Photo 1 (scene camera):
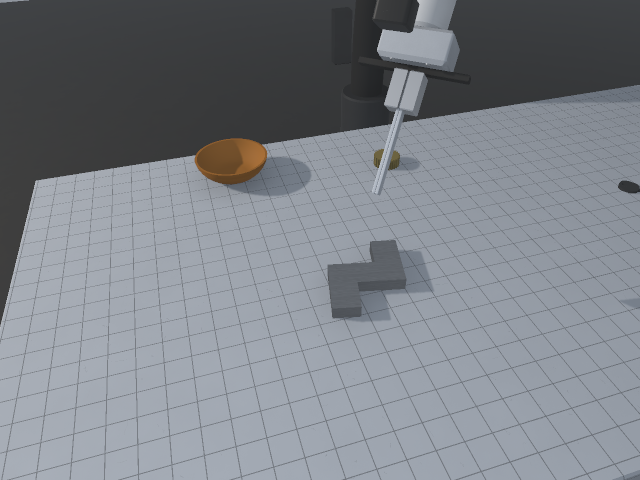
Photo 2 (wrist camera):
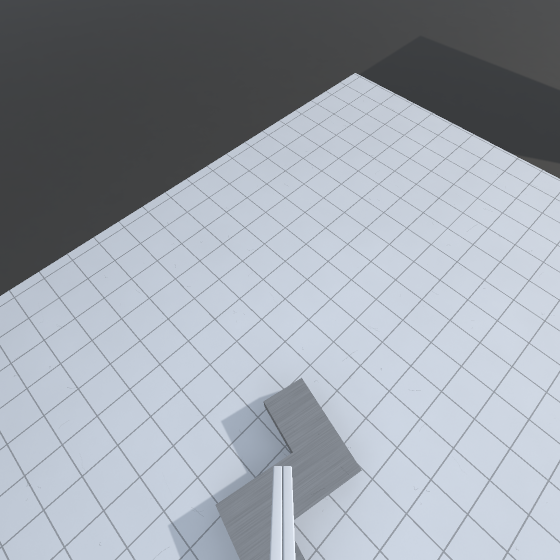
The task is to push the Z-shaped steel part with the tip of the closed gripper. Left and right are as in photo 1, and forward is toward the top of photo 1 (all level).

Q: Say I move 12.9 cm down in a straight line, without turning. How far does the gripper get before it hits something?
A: About 10.0 cm
